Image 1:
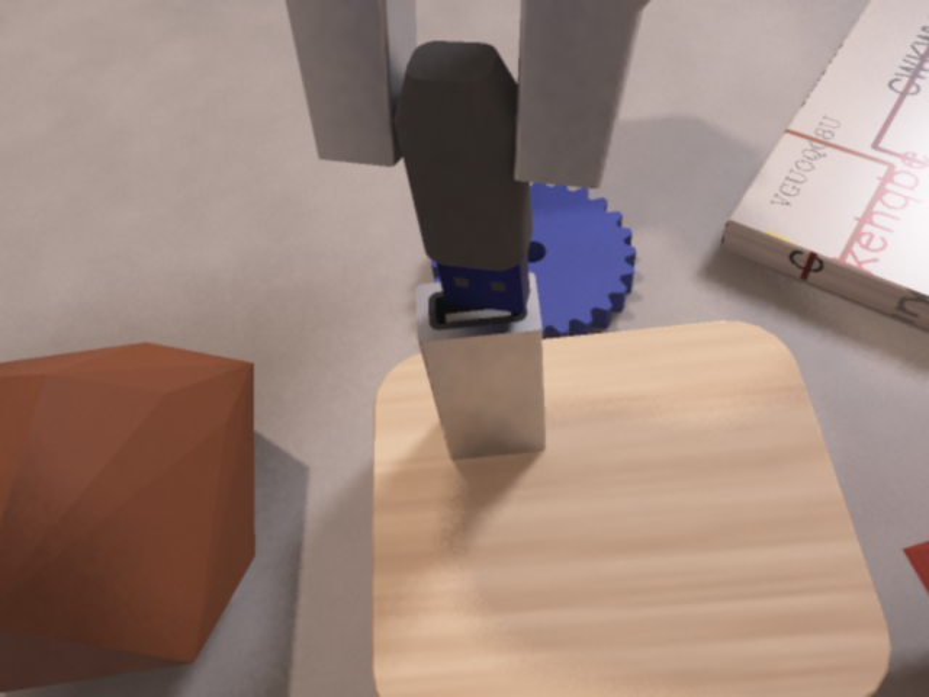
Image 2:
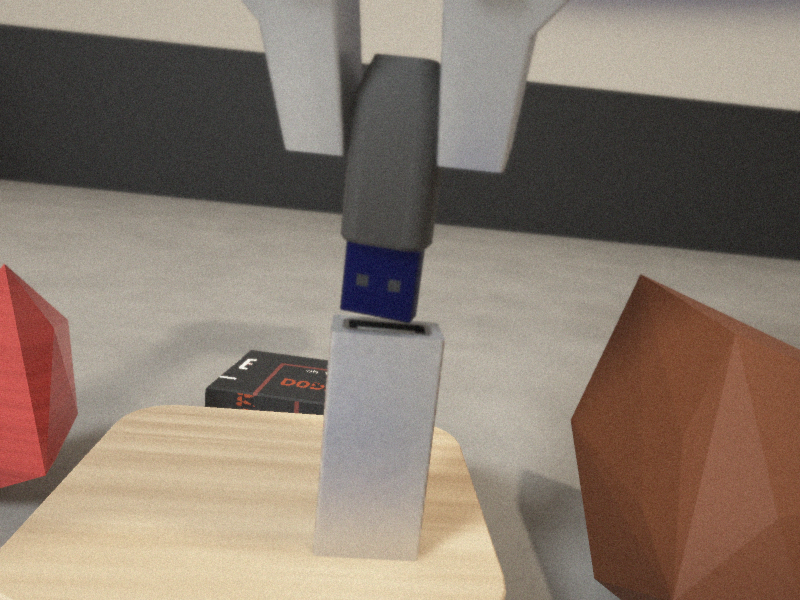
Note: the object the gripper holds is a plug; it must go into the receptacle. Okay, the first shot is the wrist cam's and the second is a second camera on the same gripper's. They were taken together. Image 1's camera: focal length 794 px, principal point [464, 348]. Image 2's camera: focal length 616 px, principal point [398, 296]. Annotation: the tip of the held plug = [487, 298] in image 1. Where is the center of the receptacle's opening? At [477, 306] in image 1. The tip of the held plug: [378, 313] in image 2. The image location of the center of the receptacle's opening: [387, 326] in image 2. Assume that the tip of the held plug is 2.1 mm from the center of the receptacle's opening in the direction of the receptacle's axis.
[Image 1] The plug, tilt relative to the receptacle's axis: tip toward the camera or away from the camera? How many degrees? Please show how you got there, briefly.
If it were straight, the plug would be seen about 37° from end-on
It's seen about 40° from end-on
Its upper end leans 40 - 37 = 3° away from the camera, so its tip points toward the camera
So: Toward, 3°
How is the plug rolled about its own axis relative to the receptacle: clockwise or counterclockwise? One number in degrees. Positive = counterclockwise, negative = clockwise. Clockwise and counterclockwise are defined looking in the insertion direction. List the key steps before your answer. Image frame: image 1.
Across its tip, its midline runs from [448, 293] to [527, 303]
Matched to the receptacle, that would run from [446, 302] to [528, 293]
So it's rolled about 18° clockwise
So: -18
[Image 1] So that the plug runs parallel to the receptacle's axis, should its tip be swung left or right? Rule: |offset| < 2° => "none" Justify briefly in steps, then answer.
Tip at [487, 298]
30 mm back along its center line: [462, 133]
If it were straight, that would be at [467, 141]
The difference has a component of 3.5 px left
At about 8.68 px/mm, that's 3.5 / 8.68 = 0.4 mm
Its upper end leans asin(0.4 / 30) = 1° that way, so its tip points right
So: none
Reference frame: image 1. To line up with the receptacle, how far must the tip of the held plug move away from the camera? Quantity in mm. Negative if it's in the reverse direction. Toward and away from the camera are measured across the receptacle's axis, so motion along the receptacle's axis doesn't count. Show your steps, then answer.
Image 1: tip at [487, 298], receptacle at [477, 306]
Image 2: tip at [378, 313], receptacle at [387, 326]
Let g be the gap along the axis, d the offset away from image 1's camera, and s the offset to the right in image 1
s ≈ 1.7 mm
In image 1 it looks 1.0 mm out along the axis: 0.6 g + 0.8 d - 0.01 s = 1.0
In image 2 it looks 2.0 mm out along the axis: 0.96 g - 0.27 d - 0.03 s = 2.0
Solving: g = 2.1 mm, d = -0.3 mm
So: 0.3
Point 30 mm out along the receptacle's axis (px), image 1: [454, 155]
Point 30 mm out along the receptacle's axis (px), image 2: [406, 140]
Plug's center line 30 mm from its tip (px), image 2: [400, 125]
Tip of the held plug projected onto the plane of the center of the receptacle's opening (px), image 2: [376, 325]
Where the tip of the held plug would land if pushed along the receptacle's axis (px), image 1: [488, 306]
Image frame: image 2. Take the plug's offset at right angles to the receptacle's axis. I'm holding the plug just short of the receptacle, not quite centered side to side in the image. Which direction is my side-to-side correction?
Rightward.
